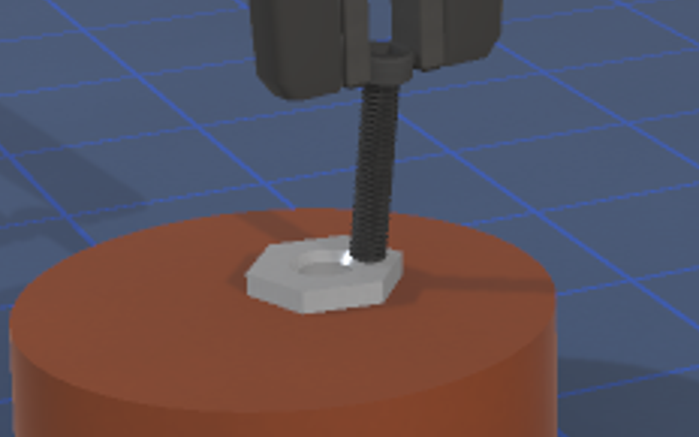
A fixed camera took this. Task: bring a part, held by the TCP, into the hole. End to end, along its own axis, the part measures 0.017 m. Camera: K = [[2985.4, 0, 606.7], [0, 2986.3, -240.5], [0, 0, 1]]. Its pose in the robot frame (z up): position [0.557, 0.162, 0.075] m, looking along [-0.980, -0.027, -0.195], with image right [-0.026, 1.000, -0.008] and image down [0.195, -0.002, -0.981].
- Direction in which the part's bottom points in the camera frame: [-0.09, 0.97, 0.24]

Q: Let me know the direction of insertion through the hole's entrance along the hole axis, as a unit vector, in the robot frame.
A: [0.00, 0.00, -1.00]

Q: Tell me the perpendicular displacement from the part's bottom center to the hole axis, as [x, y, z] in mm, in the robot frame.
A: [0.7, -3.3, 0.0]

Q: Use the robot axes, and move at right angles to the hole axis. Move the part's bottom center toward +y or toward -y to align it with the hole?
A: -y
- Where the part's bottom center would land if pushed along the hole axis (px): (368, 259)
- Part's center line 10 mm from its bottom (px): (377, 136)
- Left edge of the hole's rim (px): (297, 264)
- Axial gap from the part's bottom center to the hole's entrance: 0.3 mm
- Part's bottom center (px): (367, 256)
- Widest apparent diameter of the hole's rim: 55 px
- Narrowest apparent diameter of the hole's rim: 19 px
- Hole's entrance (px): (324, 262)

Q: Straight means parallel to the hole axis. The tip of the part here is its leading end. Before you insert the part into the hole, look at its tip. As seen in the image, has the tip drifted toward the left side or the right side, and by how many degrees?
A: The left side, 5 degrees

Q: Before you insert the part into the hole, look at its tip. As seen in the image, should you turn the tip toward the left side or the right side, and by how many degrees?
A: The right side, 5 degrees
